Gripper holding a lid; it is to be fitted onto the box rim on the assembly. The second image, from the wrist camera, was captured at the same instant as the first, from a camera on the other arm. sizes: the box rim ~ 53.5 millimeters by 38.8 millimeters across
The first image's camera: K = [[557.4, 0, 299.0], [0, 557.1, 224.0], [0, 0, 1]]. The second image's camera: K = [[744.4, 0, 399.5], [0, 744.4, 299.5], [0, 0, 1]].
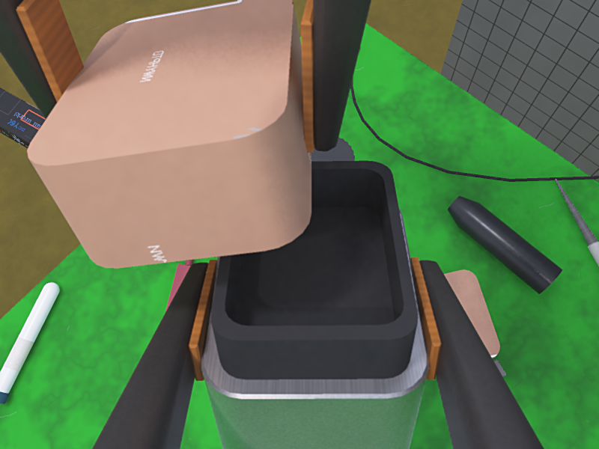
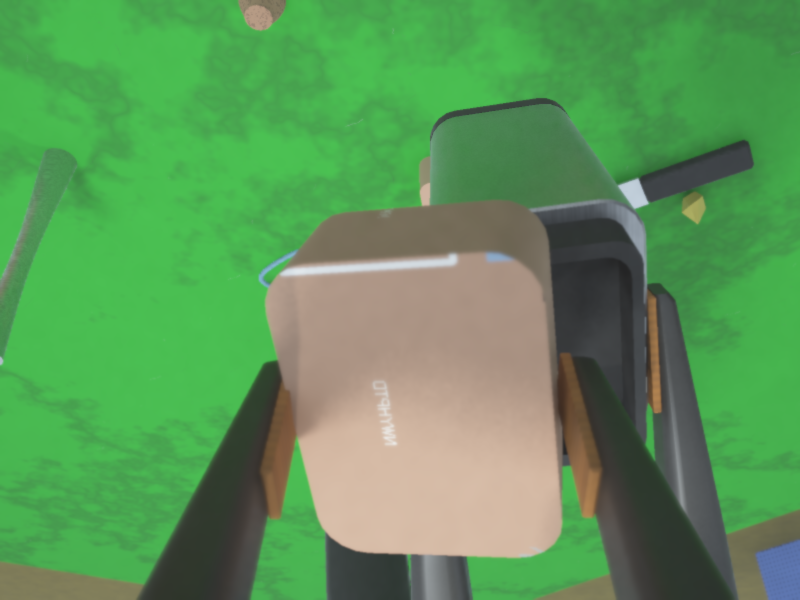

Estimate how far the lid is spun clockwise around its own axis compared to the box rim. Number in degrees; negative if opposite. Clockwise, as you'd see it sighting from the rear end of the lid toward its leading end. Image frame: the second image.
0

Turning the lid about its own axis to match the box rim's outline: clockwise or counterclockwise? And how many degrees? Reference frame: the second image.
0 deg

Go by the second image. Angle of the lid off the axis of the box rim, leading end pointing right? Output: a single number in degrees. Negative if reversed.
+9

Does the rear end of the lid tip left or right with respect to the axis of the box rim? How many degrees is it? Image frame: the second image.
left, 9 deg

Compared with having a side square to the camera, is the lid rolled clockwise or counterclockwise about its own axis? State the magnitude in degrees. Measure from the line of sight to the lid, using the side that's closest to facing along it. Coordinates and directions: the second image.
counterclockwise, 22 deg

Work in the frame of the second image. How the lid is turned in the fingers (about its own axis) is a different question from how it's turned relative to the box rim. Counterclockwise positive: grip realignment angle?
-7°

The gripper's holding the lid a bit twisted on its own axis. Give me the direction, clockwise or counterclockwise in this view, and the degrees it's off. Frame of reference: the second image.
Counterclockwise, 7°

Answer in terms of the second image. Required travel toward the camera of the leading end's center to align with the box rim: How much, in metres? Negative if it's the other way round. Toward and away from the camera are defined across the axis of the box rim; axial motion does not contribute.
-0.013

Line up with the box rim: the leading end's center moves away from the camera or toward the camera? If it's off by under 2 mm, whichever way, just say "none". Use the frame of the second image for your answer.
away
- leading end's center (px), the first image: [212, 164]
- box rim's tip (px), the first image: [313, 236]
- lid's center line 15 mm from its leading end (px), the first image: [191, 105]
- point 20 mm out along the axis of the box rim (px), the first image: [312, 161]
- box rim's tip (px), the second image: [551, 366]
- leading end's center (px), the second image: [439, 349]
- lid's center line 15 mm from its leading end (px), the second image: [427, 391]
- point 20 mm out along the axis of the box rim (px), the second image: [566, 423]
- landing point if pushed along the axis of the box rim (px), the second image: [439, 325]
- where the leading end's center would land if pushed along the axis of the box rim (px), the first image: [218, 198]
